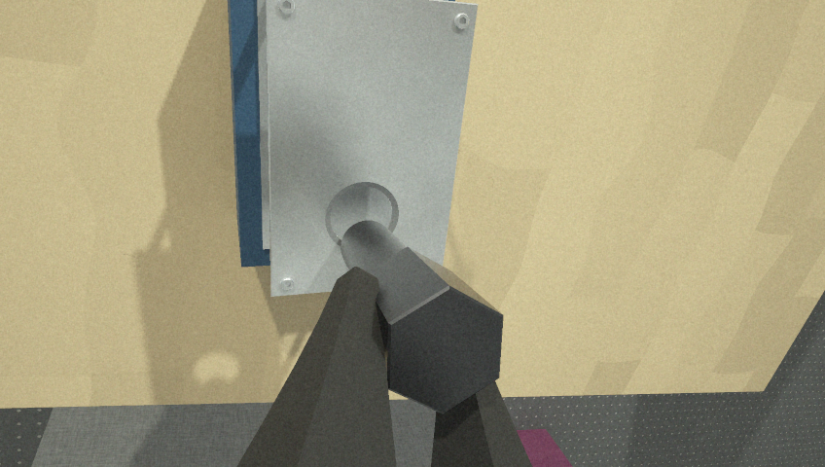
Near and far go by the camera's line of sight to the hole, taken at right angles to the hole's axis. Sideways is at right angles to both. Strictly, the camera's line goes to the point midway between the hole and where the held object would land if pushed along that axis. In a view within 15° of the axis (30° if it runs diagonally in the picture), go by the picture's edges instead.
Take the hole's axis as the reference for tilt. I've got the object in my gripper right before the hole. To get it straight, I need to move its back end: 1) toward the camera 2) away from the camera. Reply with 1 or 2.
2

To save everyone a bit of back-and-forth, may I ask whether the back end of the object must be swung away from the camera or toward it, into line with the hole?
Away

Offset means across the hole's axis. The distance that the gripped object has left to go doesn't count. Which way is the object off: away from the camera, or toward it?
away
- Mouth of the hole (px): [362, 217]
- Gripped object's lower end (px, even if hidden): [366, 245]
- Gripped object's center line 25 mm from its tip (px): [380, 263]
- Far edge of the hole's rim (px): [376, 241]
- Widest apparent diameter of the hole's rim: 64 px
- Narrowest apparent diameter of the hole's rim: 57 px
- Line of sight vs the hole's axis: 27°
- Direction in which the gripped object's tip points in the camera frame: [-0.25, -0.20, 0.95]
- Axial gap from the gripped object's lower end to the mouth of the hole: 2.1 mm
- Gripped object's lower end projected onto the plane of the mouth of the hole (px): [365, 243]
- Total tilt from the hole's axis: 14°
